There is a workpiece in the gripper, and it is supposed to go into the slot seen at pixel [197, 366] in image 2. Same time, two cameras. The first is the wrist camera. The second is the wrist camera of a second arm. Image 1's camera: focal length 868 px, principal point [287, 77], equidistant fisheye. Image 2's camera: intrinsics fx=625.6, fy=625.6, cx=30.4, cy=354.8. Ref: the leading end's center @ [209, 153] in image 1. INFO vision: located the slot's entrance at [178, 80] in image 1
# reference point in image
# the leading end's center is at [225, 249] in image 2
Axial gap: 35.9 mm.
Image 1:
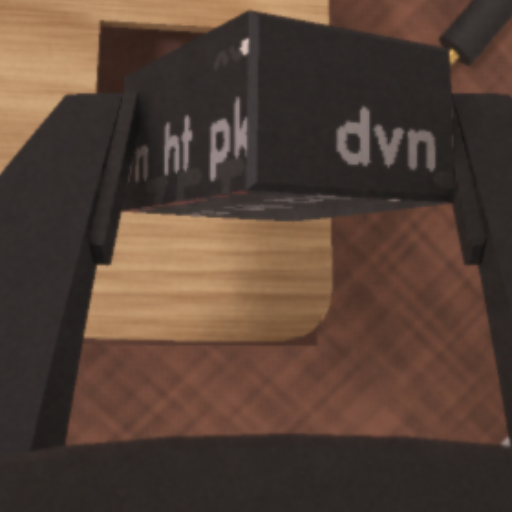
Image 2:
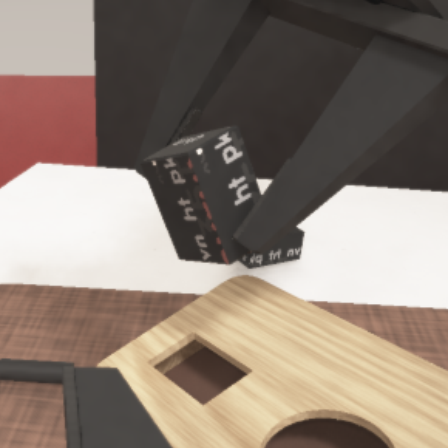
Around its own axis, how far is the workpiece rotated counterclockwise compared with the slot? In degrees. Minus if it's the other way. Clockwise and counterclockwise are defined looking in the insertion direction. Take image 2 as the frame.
0
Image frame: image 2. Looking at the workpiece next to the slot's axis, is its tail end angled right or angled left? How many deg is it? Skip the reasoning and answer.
left, 11 degrees
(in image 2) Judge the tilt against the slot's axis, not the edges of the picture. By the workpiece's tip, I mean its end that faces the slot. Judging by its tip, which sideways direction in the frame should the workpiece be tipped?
Left
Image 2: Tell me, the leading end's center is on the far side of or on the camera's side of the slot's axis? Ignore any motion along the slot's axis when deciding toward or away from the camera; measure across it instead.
far side
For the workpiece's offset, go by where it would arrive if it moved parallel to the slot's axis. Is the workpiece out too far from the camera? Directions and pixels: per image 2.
Yes
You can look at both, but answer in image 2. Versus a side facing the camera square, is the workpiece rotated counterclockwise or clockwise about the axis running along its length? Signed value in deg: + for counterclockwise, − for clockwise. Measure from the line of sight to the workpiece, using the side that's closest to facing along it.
33
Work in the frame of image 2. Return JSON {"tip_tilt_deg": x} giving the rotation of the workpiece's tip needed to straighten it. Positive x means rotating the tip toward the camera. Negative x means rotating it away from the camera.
{"tip_tilt_deg": -16}
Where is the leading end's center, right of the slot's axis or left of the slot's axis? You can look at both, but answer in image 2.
right
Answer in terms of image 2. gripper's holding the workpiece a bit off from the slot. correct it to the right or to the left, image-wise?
to the left
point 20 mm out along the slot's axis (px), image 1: [190, 50]
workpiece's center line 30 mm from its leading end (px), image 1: [337, 118]
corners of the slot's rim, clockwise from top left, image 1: [100, 20], [259, 29], [258, 141], [93, 134]
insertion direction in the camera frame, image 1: [-0.21, 0.24, 0.95]
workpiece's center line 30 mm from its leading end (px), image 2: [191, 158]
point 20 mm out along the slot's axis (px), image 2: [188, 321]
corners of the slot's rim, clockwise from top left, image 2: [146, 362], [193, 331], [253, 370], [203, 405]
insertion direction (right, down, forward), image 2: [0.31, 0.72, 0.62]
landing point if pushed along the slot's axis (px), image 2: [237, 335]
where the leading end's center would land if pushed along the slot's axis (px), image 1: [183, 184]
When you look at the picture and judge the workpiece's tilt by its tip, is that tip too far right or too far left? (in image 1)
The tip is too far left.
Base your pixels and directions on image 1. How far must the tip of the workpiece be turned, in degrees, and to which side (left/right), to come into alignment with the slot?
19 degrees, right
